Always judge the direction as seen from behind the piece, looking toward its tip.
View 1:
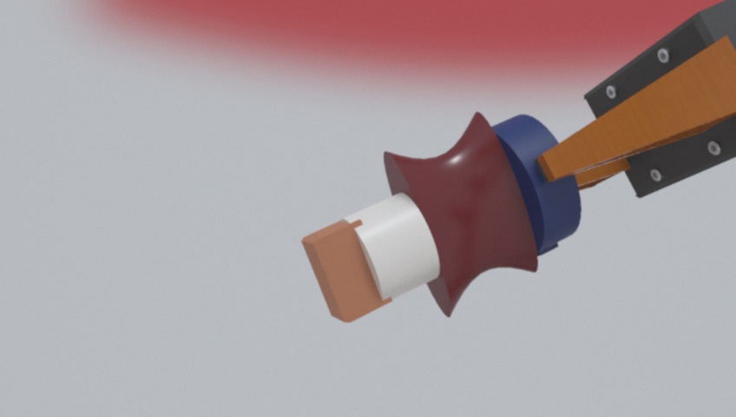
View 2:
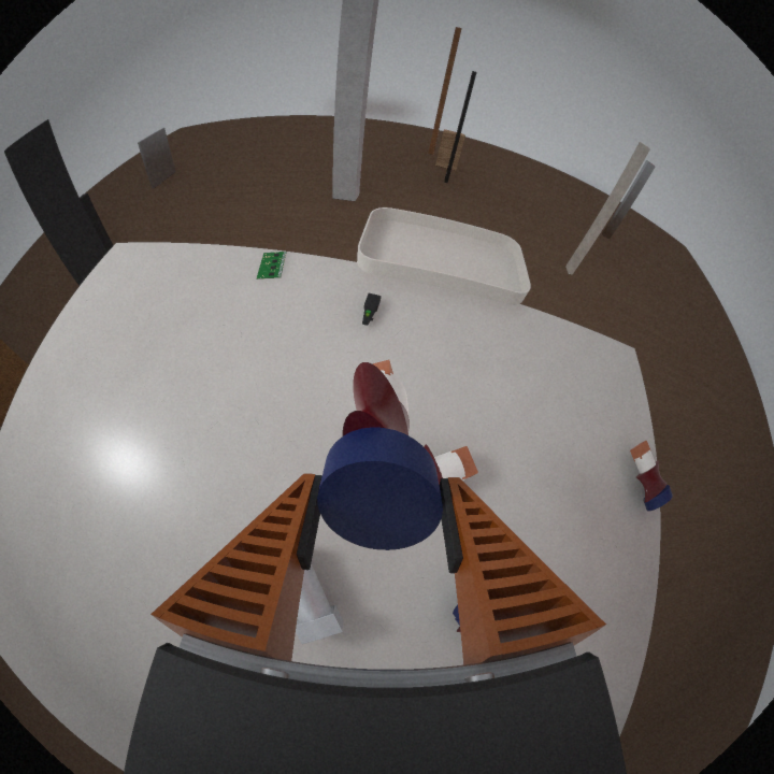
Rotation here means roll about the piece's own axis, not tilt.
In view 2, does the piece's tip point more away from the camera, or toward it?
Away

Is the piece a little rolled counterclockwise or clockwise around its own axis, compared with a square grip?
Counterclockwise
